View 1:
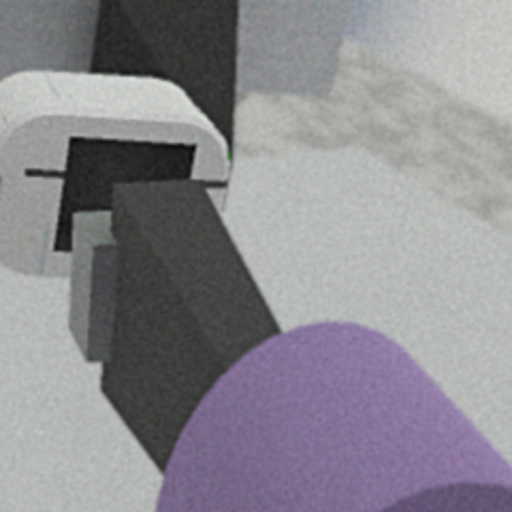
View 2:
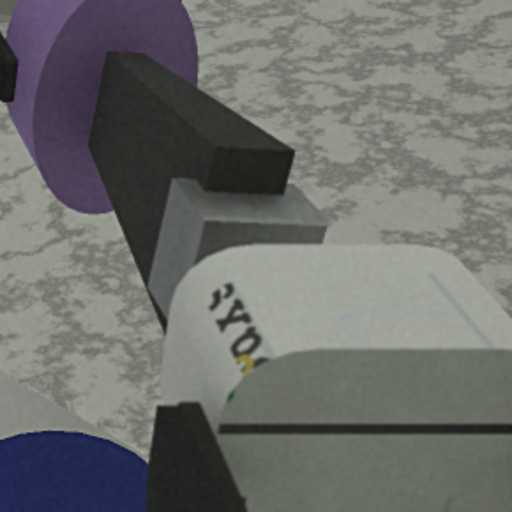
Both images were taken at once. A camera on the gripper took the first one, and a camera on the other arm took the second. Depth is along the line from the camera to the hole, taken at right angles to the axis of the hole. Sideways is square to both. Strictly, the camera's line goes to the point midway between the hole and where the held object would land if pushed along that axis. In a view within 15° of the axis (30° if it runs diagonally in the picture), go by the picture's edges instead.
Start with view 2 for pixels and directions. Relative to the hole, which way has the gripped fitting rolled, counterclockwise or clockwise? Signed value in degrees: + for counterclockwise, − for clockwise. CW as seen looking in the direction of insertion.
5.8
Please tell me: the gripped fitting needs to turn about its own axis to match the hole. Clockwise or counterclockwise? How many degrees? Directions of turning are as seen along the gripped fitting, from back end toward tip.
Clockwise, 5.8°
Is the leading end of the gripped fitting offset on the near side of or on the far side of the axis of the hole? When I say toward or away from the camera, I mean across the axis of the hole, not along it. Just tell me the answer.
Far side
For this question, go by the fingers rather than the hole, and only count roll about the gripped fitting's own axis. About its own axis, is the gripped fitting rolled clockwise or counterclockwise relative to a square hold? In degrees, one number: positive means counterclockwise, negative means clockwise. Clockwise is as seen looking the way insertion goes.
2.5
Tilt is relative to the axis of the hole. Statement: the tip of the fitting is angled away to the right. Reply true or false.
true
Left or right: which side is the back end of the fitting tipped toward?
Left
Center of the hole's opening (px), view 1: (123,198)
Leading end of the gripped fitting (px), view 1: (133,264)
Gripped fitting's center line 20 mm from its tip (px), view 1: (189,352)
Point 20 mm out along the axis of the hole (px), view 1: (162,265)
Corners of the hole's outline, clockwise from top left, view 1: (69,136), (197,144), (176,259), (52,251)
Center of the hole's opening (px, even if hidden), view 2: (289,334)
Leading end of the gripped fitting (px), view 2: (252,278)
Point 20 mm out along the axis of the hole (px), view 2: (224,224)
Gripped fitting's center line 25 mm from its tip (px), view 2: (170,172)
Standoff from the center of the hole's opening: 13.4 mm
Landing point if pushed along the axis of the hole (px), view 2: (298,357)
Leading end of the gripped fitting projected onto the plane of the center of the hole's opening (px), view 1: (109,219)
